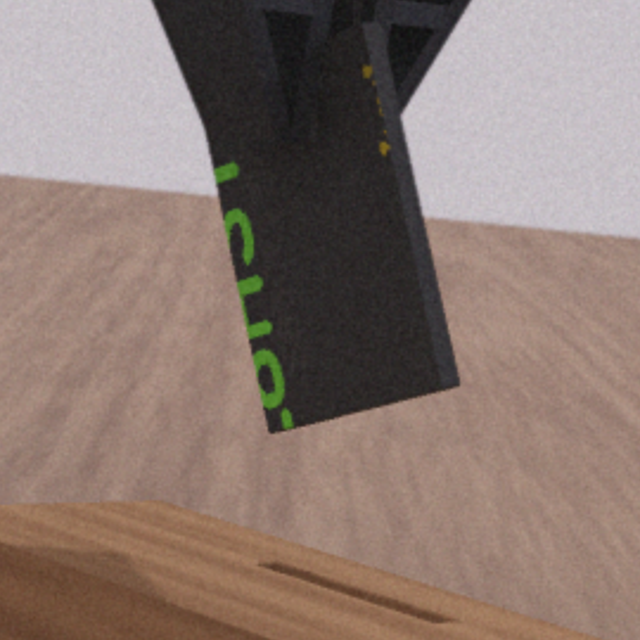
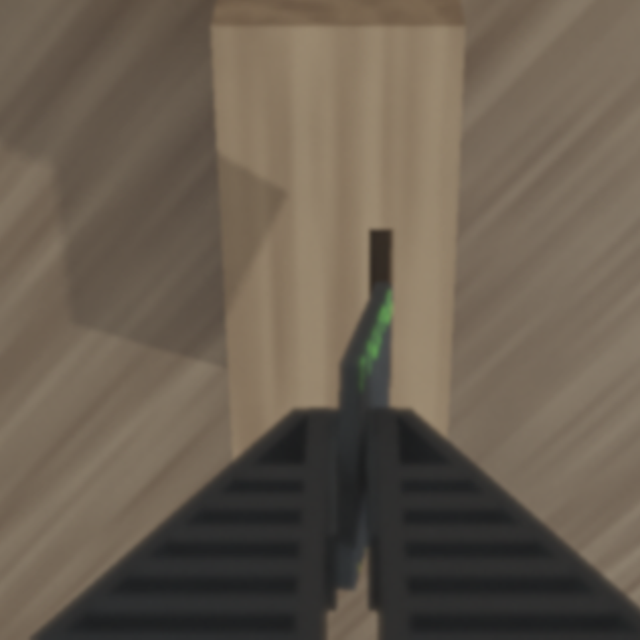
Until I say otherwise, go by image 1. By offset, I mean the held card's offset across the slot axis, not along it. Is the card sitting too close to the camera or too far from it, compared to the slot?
Too far
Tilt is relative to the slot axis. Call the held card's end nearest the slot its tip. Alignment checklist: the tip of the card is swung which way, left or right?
right
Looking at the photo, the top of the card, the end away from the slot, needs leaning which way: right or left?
right
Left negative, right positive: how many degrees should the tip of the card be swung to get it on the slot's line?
-18°
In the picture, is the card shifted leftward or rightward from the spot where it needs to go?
It's shifted leftward.
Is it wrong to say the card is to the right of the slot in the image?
Yes
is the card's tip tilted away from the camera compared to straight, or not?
no
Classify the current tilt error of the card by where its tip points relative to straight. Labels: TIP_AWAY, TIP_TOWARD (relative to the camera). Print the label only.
TIP_TOWARD
